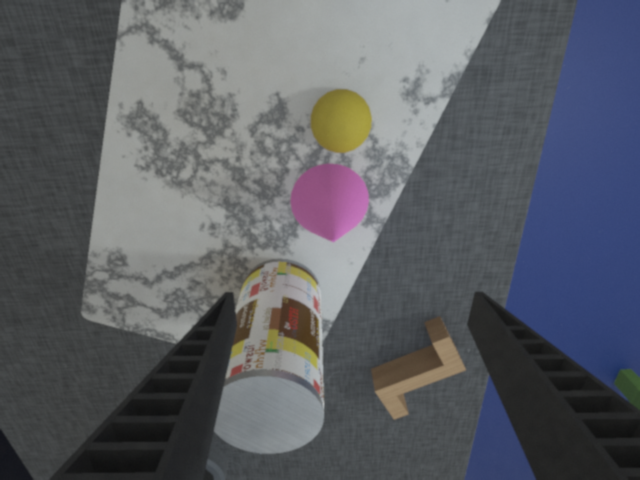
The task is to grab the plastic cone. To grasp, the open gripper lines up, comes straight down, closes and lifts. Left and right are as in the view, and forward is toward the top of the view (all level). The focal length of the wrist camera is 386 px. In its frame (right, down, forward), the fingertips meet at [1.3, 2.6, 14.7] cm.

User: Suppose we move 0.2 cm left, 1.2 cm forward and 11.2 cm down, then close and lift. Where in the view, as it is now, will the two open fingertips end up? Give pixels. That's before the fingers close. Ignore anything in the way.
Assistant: [262, 180] and [406, 180]

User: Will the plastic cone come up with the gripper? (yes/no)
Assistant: no
